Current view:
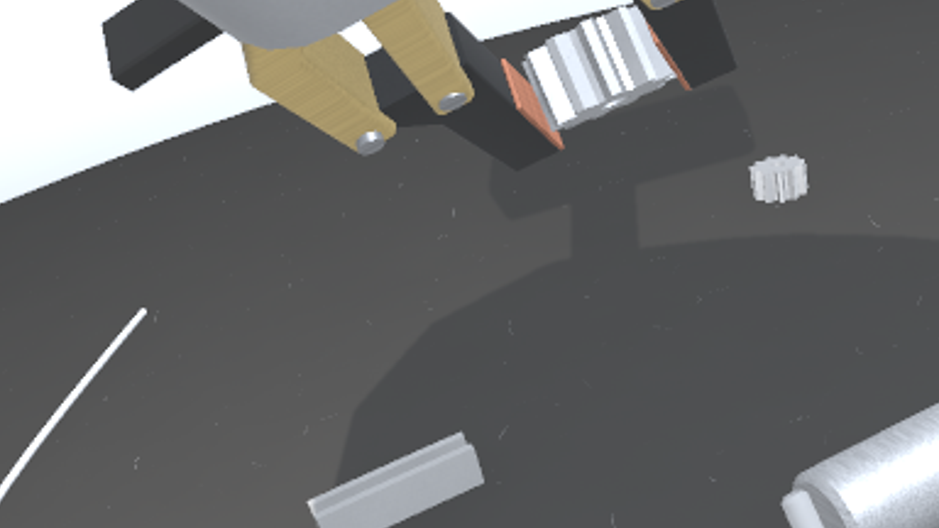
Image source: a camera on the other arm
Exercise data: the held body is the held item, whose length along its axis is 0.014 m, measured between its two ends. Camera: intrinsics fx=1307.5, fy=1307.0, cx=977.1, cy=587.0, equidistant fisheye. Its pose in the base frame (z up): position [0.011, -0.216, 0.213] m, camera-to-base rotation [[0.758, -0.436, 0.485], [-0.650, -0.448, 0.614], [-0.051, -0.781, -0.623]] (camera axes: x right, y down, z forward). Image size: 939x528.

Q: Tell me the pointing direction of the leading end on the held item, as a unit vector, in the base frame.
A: [0.07, -0.42, -0.91]
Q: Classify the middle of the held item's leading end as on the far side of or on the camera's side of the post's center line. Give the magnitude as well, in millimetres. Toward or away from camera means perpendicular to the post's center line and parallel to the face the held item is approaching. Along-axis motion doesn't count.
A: 0.1 mm to the far side
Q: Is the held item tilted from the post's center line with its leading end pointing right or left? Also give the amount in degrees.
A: 0 deg
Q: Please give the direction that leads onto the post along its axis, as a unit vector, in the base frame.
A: [0.07, -0.42, -0.91]
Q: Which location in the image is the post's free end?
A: [792, 494]
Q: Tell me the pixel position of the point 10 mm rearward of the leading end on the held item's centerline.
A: [594, 53]
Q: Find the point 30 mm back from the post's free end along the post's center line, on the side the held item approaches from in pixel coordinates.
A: [726, 350]
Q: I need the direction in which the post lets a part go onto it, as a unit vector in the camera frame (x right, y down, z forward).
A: [0.37, 0.86, 0.34]
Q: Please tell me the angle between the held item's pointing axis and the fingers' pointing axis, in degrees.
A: 70
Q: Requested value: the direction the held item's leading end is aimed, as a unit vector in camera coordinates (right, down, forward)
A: [0.37, 0.86, 0.34]
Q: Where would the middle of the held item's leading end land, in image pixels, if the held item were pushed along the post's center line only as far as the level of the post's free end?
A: [792, 493]
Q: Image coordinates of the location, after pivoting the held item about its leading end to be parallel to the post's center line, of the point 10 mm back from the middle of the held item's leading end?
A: [594, 53]
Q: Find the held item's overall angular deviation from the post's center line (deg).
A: 0
